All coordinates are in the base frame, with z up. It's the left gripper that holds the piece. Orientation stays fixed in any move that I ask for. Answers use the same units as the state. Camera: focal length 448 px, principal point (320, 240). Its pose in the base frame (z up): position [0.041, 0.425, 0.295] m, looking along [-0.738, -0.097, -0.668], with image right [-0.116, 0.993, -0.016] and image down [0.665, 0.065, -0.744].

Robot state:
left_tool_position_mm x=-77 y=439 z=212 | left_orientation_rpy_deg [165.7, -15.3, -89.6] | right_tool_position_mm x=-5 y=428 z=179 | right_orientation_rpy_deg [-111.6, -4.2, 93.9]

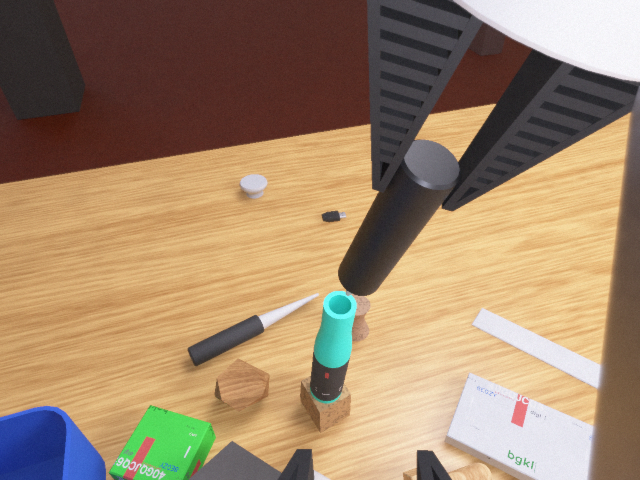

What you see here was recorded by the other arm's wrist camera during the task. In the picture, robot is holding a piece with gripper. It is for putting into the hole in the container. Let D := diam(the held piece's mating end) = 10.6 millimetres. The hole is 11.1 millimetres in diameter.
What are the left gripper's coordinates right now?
x=-77 y=439 z=212
